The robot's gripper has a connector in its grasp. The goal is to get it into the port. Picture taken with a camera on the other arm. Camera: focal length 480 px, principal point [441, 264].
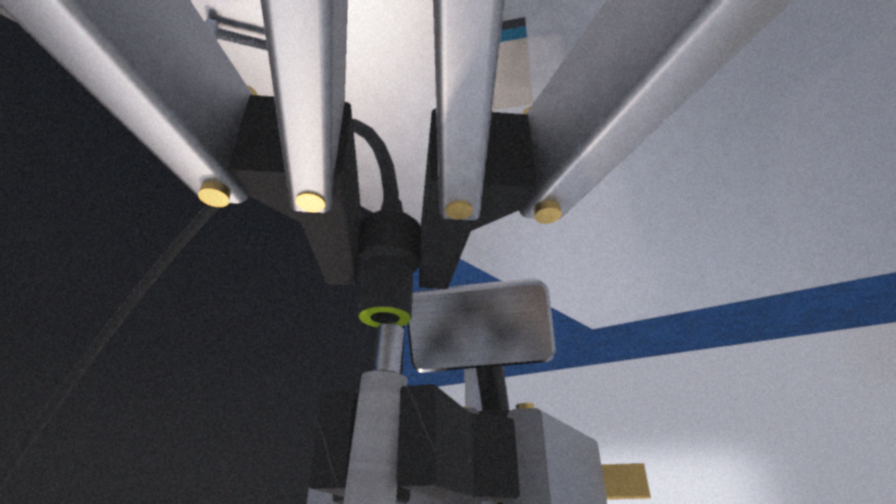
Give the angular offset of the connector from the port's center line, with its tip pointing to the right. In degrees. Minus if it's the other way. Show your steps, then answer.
Tip at [391, 325]
30 mm back along its center line: [371, 484]
If it were straight, that would be at [382, 484]
The difference has a component of 10.3 px to the left
At about 5.73 px/mm, that's 10.3 / 5.73 = 1.8 mm
Its back end leans asin(1.8 / 30) = 3° that way, so its tip points to the right
Answer: 3
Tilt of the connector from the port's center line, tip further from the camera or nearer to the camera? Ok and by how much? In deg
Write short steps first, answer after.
If it were straight, the connector would be seen about 67° from end-on
It's seen about 69° from end-on
Its back end leans 69 - 67 = 2° further from the camera, so its tip points nearer to the camera
Answer: Nearer, 2 deg
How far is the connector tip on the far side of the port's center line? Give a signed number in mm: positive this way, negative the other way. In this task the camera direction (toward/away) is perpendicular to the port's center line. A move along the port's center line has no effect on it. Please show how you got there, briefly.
Tip at [391, 325], port at [385, 317]
Gap along the axis ≈ 1.8 mm
Pushed straight in, it lands at [391, 317]
Its miss has a component of 1.1 px nearer to the camera
Scale that way ≈ 1.94 px/mm
Offset = 1.1 / 1.94 = 0.6 mm
Answer: -0.6
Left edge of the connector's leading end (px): [381, 324]
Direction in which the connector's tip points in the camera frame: [0.06, -0.87, 0.48]
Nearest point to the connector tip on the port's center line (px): [384, 325]
